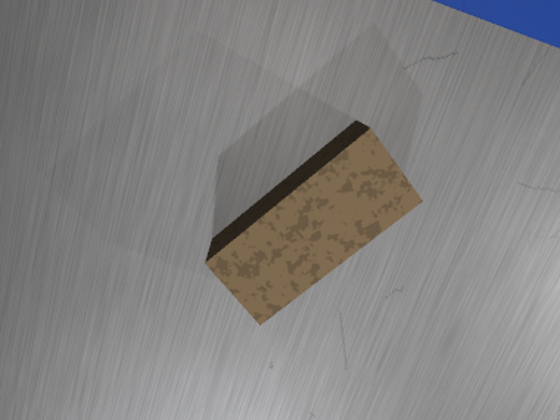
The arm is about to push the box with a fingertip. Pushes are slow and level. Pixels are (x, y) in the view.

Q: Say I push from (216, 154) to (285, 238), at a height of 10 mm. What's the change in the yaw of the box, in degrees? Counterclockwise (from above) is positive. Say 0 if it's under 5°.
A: 38
